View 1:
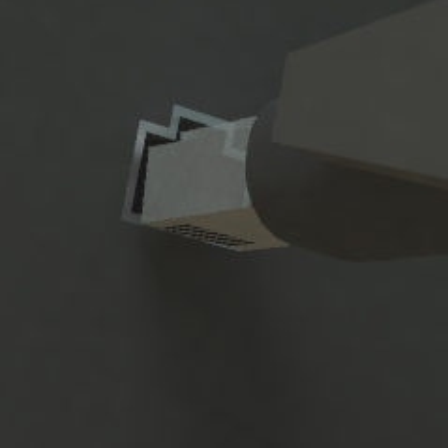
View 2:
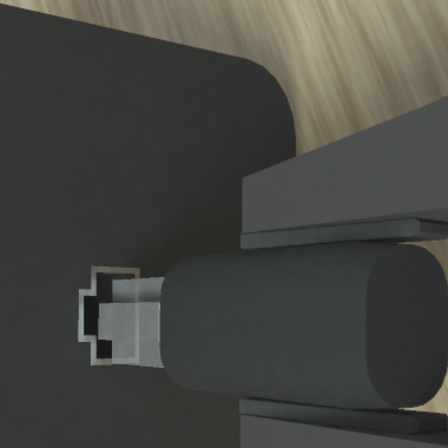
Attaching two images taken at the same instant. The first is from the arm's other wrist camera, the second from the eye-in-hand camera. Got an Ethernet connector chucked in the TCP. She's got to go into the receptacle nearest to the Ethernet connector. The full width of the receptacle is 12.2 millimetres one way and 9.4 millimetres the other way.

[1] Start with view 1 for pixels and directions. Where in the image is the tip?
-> (194, 200)
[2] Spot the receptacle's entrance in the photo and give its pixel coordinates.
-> (191, 187)
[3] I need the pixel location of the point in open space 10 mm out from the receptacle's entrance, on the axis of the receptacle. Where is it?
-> (268, 190)
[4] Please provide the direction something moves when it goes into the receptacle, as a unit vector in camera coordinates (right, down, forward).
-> [-0.54, 0.01, 0.84]
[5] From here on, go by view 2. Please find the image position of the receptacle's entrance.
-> (115, 315)
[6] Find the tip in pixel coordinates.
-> (131, 321)
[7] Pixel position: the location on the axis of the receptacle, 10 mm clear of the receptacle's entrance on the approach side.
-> (163, 315)
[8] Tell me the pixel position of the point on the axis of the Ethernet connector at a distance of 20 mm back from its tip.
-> (221, 323)
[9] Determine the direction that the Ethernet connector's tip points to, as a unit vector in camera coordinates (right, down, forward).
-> [-0.42, 0.02, 0.91]
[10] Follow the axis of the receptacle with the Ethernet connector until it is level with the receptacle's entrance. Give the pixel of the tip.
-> (122, 321)
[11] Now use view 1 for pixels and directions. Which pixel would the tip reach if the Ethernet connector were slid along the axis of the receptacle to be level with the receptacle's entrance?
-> (181, 199)
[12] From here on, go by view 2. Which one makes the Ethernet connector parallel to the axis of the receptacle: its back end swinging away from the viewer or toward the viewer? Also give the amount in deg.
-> away, 8°
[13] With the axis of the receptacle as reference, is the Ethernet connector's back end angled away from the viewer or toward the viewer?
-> toward
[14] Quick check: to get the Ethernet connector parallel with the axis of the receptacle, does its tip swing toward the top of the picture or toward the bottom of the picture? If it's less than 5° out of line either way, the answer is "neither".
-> neither
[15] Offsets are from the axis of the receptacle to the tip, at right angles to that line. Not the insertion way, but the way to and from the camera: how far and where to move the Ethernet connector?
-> 1.3 mm closer to the camera
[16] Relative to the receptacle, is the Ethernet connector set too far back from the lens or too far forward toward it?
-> Too far back from the lens, 1.3 mm.
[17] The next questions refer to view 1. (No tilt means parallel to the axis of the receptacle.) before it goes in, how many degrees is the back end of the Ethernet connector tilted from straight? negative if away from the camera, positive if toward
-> -2°
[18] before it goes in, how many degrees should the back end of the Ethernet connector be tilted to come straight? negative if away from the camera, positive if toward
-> +2°
